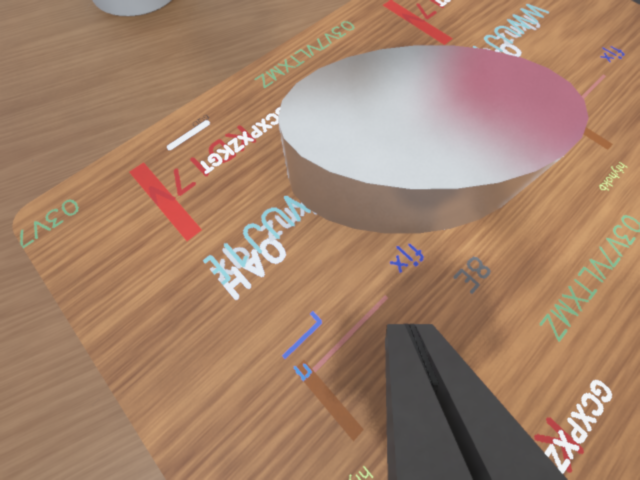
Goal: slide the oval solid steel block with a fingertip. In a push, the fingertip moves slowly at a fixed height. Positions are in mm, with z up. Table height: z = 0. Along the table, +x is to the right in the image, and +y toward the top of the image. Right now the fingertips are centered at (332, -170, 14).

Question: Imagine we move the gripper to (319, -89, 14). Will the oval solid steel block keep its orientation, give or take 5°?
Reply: No.

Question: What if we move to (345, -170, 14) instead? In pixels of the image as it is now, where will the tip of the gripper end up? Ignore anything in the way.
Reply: (439, 327)

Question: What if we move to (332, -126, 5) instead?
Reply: (392, 234)

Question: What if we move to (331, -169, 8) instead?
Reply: (401, 327)

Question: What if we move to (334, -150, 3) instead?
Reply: (400, 286)
